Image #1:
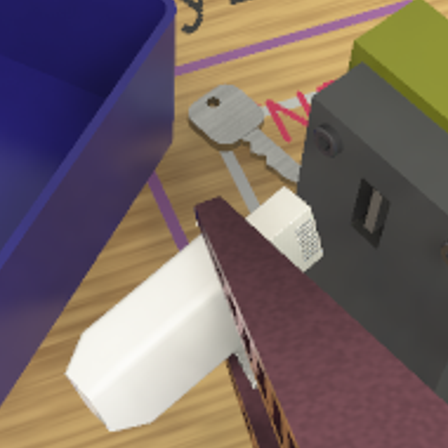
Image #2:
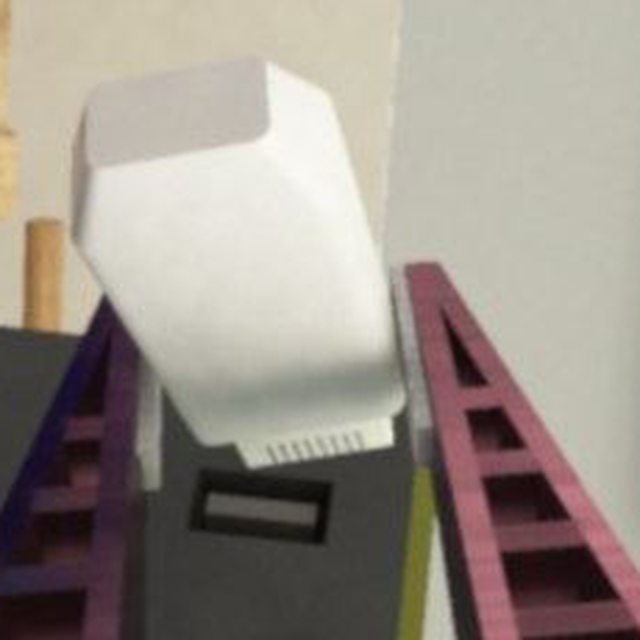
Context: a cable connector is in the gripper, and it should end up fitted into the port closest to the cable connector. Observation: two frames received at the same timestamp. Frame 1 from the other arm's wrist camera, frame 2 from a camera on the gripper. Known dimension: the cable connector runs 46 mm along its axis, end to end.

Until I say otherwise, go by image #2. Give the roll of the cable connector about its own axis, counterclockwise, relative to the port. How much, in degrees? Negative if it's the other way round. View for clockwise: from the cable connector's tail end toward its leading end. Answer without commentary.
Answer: 12
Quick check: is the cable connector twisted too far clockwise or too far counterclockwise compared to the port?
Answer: counterclockwise
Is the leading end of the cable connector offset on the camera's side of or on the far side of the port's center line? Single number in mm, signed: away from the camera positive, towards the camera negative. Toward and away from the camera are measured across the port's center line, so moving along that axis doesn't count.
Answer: 2.5
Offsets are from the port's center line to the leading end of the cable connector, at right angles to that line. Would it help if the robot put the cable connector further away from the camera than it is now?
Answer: No
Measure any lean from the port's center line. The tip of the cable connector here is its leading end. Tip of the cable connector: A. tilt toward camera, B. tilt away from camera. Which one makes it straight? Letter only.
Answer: B
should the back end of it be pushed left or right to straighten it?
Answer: right
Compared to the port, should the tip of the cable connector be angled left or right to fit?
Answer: Left.
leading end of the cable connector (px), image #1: [304, 220]
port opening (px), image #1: [369, 214]
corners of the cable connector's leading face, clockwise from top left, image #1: [284, 185], [311, 206], [324, 255], [298, 234]
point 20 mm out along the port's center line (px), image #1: [282, 278]
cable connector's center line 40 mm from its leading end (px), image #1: [117, 378]
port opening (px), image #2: [260, 505]
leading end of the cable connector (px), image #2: [318, 425]
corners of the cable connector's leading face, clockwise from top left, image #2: [245, 406], [386, 383], [393, 445], [248, 469]
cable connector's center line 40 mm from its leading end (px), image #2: [202, 167]
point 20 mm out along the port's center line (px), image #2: [250, 420]
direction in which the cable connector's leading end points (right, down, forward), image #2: [0.15, 0.51, 0.85]
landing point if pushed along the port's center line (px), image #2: [319, 477]
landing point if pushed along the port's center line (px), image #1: [359, 181]
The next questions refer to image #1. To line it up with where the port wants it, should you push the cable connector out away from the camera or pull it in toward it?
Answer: Push out
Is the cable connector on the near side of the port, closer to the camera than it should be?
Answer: Yes
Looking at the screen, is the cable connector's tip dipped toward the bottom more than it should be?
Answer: No
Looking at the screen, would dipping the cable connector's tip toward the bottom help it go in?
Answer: Yes
